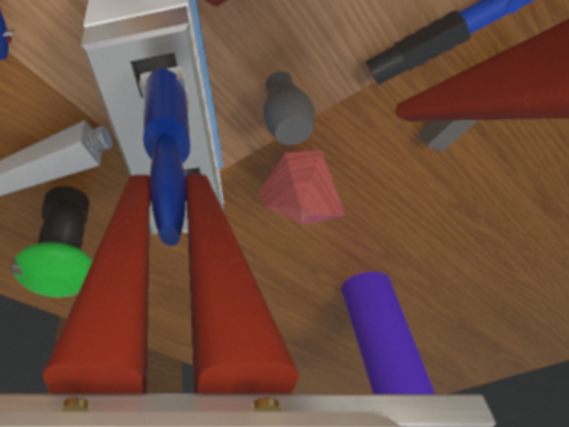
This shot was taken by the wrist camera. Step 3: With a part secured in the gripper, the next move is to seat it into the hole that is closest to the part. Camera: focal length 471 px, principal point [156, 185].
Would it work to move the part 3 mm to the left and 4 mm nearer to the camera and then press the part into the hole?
No. That move goes the wrong way. Move the part 3 mm to the left and 4 mm further from the camera. Then guide it straight in.
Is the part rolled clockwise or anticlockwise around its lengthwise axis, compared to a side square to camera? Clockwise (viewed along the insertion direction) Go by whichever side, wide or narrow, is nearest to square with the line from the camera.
Anticlockwise
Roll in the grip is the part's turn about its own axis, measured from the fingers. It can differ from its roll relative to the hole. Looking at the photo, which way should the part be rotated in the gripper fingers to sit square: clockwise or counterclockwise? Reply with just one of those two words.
clockwise
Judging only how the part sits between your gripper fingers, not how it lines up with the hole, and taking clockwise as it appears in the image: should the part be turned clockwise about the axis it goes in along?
Yes
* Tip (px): [165, 84]
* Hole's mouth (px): [157, 76]
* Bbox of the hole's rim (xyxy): [132, 54, 180, 95]
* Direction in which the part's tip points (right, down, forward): [0.00, -0.73, 0.69]
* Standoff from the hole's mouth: 12 mm
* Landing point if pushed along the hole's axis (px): [165, 67]
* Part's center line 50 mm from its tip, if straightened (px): [167, 180]
